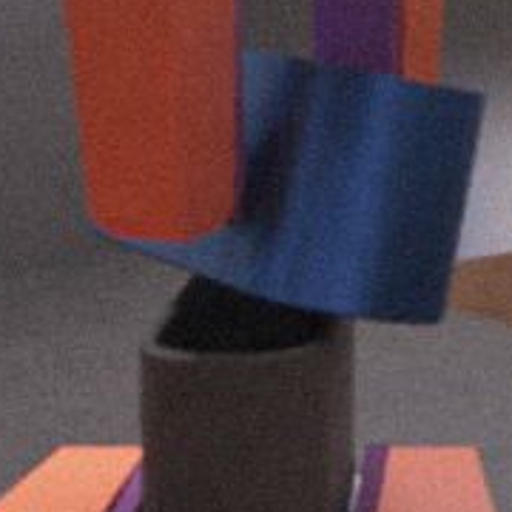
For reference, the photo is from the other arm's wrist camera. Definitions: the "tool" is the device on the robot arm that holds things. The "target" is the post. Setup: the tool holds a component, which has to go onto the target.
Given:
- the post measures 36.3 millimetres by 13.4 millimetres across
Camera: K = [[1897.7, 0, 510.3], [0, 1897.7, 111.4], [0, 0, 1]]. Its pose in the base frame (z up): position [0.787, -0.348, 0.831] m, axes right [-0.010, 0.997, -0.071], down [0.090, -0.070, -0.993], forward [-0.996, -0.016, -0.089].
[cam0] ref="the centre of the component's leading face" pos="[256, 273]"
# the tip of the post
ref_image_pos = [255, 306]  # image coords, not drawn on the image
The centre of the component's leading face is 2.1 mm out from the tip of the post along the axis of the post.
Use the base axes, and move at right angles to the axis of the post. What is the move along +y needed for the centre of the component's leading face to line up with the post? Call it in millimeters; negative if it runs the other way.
0.2
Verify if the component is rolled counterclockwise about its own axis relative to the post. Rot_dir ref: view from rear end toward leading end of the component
yes
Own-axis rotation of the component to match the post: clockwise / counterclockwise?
clockwise
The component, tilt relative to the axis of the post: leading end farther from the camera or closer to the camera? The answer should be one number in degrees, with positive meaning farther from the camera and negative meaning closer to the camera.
-4
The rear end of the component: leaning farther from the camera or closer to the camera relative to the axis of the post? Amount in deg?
4° farther
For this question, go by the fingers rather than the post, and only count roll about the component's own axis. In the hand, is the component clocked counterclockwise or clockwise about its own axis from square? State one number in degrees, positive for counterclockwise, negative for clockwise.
-33
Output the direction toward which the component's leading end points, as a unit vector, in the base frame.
[0.09, -0.25, -0.96]
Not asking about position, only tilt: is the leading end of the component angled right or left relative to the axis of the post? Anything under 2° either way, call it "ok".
left
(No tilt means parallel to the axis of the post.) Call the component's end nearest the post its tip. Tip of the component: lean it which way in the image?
Right
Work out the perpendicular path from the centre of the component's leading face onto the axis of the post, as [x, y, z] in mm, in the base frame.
[2.4, 0.2, 0.0]
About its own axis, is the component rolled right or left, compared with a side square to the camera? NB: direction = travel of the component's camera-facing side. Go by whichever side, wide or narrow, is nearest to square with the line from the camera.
right
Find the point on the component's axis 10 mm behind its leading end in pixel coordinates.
[280, 147]
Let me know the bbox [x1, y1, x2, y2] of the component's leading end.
[92, 229, 442, 326]
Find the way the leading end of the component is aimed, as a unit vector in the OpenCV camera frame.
[-0.19, 0.98, 0.00]
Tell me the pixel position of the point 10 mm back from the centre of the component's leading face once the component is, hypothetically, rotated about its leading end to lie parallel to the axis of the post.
[255, 145]
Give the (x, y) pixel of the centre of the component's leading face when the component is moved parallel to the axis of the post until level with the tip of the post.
[257, 300]
